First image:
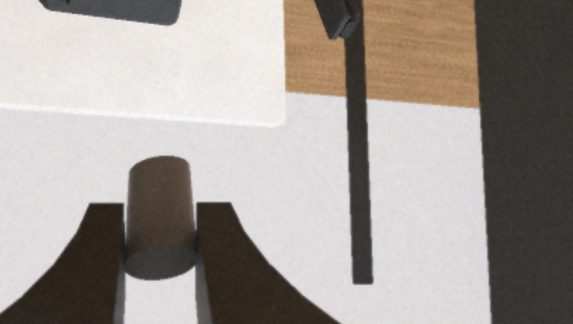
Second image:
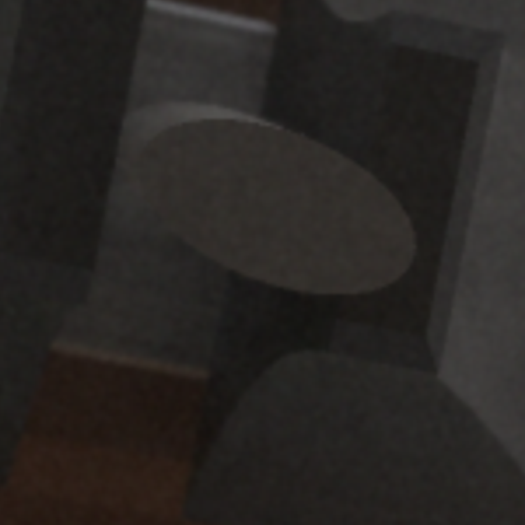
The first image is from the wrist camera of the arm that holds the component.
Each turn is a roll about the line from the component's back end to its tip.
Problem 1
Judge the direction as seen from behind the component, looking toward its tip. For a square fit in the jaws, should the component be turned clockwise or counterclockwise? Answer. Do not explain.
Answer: clockwise
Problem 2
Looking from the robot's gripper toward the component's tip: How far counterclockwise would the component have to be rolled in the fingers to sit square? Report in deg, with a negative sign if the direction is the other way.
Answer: -10
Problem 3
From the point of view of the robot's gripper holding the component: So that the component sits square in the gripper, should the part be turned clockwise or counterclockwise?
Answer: clockwise
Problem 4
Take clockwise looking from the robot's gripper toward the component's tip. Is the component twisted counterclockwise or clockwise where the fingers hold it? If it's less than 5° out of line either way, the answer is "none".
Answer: counterclockwise
